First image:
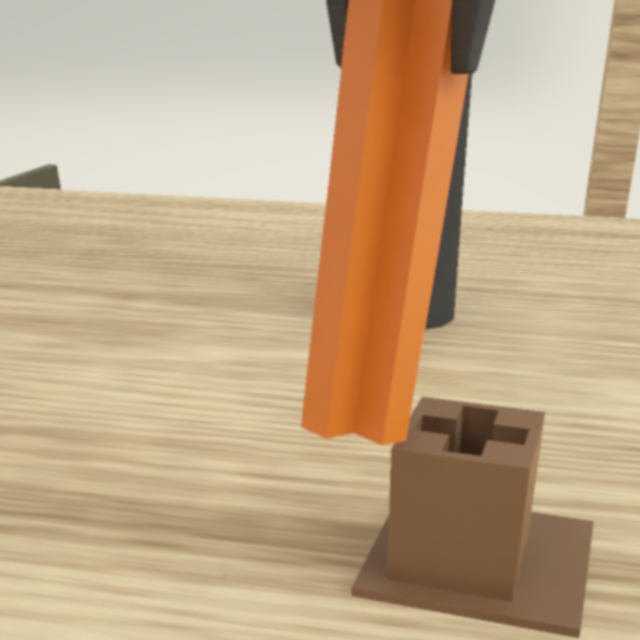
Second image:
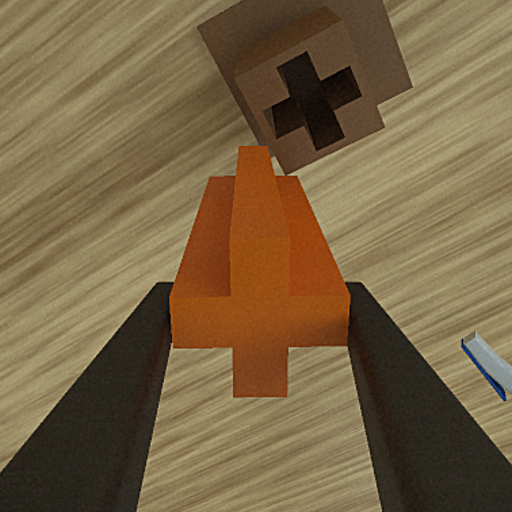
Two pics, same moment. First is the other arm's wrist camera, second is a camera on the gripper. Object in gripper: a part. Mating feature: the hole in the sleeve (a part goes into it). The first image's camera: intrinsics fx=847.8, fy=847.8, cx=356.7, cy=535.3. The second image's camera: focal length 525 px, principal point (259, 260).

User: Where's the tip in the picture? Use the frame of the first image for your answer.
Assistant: (352, 425)
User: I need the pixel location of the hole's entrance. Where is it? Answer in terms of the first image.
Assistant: (471, 429)
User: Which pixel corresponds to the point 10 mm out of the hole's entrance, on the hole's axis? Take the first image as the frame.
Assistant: (473, 404)
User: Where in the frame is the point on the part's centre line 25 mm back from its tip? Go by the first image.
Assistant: (362, 356)
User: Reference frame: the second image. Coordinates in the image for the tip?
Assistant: (253, 189)
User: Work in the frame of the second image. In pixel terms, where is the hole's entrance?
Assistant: (311, 103)
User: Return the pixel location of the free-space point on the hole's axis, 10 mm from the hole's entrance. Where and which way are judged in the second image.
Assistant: (314, 110)
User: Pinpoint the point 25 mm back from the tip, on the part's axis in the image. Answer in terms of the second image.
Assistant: (254, 203)
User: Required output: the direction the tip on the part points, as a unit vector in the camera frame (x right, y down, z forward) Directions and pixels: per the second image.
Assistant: [-0.02, -0.35, 0.94]
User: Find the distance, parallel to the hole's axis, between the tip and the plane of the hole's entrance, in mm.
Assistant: 5.6 mm
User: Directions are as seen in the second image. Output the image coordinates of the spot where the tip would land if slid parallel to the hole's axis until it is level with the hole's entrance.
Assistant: (253, 184)
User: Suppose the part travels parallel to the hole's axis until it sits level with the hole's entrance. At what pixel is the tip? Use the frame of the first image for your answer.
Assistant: (352, 439)
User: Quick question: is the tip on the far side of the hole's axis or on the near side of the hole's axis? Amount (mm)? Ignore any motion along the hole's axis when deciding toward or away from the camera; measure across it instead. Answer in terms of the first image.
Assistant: 12.6 mm to the near side
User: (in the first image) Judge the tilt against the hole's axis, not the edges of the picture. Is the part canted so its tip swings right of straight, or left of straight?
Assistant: Left
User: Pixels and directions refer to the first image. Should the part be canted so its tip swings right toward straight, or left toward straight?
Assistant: Right
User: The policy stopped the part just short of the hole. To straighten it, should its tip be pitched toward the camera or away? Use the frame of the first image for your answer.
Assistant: Its tip should be pitched away from the camera.
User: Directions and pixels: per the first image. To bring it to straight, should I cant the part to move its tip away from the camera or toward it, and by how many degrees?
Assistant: Tip away from the camera, 8°
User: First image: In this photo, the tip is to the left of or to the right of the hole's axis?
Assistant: Left
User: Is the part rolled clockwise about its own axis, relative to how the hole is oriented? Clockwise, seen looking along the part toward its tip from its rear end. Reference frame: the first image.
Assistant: Yes
